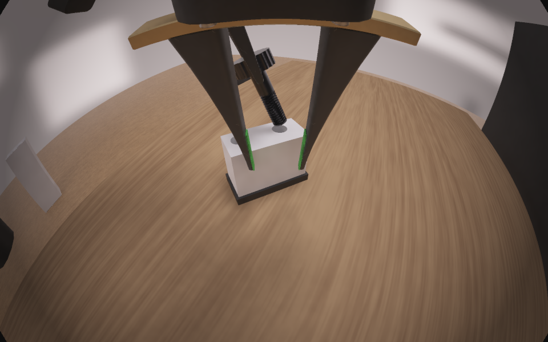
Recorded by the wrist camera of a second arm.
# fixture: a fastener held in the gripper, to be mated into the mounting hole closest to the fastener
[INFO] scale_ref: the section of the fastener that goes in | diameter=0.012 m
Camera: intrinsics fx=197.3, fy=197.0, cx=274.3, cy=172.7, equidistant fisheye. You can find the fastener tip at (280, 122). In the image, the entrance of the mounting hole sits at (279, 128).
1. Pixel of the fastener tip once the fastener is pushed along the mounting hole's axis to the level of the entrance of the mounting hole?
(280, 128)

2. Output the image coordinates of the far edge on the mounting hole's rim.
(279, 124)

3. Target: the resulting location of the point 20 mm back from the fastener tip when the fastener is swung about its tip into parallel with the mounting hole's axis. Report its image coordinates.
(280, 98)

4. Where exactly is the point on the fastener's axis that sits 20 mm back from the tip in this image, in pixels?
(270, 100)

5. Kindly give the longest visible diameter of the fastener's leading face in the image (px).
15

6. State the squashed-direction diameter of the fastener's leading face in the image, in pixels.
7

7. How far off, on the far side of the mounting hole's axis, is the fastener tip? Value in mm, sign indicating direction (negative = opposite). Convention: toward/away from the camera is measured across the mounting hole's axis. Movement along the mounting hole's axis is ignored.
1

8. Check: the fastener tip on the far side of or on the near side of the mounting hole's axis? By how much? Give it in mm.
1 mm to the far side
